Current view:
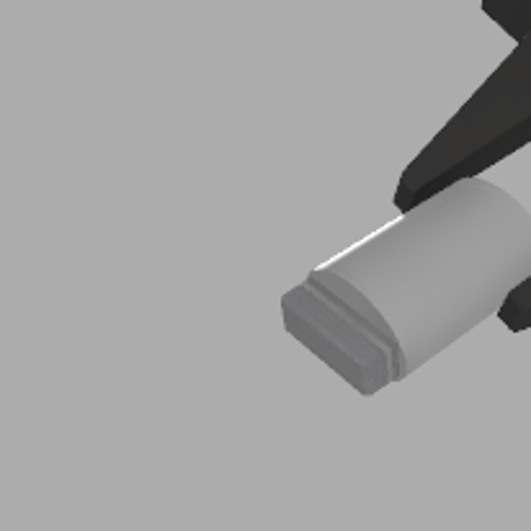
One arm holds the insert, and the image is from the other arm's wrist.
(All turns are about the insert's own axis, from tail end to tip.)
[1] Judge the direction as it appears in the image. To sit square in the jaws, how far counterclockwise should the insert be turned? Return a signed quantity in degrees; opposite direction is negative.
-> -20.3
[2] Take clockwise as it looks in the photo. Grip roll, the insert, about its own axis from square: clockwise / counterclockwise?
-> counterclockwise
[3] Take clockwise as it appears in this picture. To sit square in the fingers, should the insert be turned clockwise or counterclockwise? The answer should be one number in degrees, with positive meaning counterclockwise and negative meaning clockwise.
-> -20.3
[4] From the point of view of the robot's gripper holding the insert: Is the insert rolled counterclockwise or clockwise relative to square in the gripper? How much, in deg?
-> 20.3 degrees clockwise
